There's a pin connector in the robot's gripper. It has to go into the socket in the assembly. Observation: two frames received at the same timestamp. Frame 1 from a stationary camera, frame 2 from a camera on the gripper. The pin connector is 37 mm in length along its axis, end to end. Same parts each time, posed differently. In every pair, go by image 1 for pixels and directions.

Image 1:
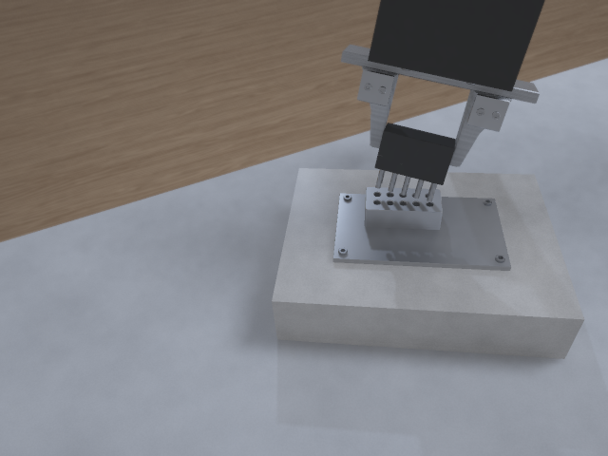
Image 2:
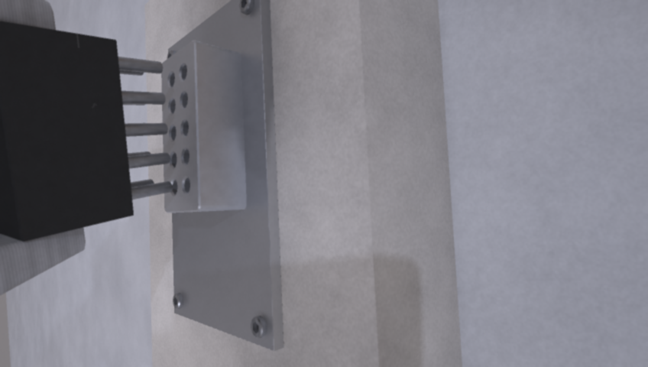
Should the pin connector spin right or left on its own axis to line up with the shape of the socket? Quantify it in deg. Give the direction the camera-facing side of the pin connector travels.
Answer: 10.0° right

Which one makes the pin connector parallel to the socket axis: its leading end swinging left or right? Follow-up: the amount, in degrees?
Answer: 9.1° right
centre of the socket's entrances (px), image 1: (403, 199)

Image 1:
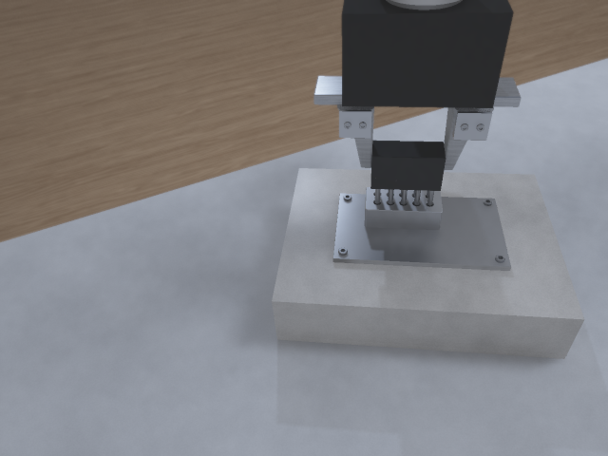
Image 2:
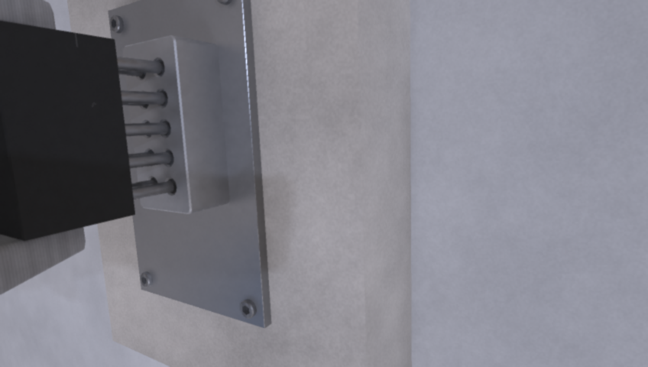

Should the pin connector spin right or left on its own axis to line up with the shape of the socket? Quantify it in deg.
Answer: 0.0°

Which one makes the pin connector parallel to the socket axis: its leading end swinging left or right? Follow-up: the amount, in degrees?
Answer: 0.0°
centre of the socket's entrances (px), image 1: (403, 199)

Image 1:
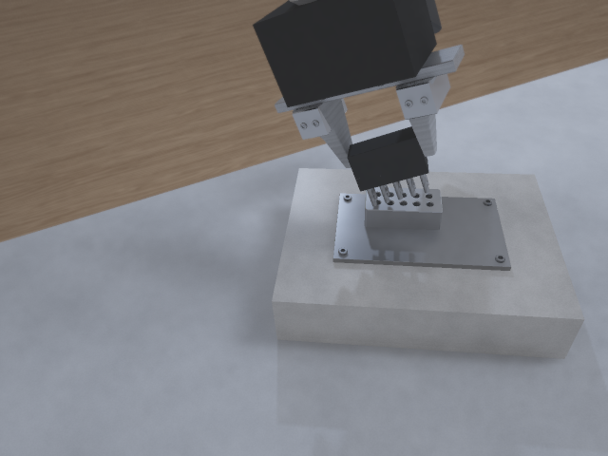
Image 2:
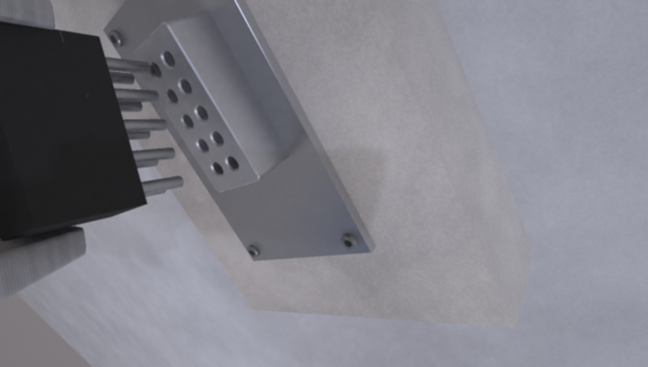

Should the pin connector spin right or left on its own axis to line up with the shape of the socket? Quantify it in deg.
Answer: 0.2° right

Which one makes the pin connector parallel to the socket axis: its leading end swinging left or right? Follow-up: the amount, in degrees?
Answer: 20.9° left
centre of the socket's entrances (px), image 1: (403, 199)
